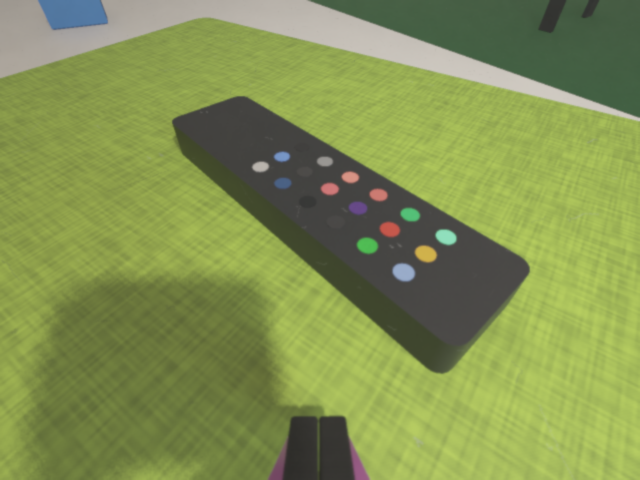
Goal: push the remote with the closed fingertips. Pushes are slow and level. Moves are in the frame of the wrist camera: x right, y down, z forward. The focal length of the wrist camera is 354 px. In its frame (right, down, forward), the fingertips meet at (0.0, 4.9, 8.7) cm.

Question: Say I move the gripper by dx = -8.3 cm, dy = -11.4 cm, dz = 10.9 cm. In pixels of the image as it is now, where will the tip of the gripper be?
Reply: (170, 122)

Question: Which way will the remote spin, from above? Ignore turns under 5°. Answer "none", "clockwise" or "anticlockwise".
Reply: none

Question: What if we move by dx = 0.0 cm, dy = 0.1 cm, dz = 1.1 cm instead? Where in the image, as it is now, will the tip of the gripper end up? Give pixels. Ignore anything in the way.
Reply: (318, 420)

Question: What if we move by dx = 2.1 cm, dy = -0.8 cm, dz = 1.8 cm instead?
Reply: (390, 376)

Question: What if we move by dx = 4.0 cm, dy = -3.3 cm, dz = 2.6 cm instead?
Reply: (442, 290)

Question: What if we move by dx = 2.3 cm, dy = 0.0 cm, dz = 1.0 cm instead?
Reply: (401, 418)

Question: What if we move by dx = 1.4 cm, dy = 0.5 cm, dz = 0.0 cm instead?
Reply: (376, 458)

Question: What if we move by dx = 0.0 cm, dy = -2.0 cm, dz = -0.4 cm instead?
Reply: (318, 362)
